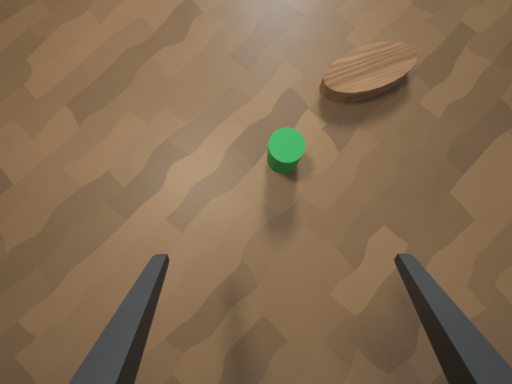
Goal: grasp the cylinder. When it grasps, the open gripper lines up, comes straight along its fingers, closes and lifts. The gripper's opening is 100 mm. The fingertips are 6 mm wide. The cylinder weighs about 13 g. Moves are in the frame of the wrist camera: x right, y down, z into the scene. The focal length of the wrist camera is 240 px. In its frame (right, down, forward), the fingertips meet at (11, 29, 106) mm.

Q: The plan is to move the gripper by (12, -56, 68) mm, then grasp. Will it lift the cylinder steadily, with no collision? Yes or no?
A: Yes

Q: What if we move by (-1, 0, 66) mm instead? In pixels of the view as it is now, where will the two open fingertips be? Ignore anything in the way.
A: (200, 232) and (339, 231)

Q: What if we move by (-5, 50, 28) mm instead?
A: (177, 333) and (357, 333)

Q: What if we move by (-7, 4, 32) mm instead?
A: (177, 249) and (351, 249)

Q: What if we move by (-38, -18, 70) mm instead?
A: (151, 206) and (287, 206)
